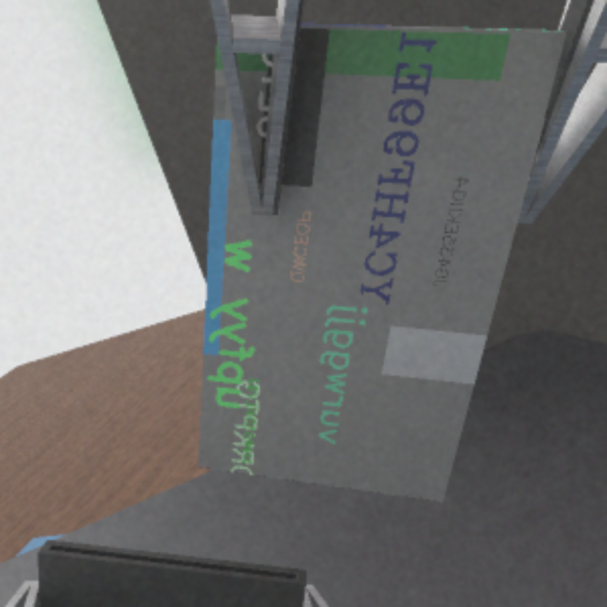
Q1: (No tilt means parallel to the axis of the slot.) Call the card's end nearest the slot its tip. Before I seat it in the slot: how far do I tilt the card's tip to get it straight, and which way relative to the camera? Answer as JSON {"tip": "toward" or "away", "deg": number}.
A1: {"tip": "toward", "deg": 10}
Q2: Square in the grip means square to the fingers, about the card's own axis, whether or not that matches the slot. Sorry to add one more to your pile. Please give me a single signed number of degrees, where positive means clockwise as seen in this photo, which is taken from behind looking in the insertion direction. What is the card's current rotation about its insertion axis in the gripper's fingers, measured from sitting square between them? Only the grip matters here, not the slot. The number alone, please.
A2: 11
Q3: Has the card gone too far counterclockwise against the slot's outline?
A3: No
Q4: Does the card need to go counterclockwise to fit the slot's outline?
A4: Yes
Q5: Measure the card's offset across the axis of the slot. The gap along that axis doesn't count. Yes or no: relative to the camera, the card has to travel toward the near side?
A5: Yes
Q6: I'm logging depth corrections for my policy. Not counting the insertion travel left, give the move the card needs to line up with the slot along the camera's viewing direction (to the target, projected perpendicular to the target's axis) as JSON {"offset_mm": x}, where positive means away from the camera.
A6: {"offset_mm": -10.1}
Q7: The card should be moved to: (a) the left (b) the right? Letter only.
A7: a
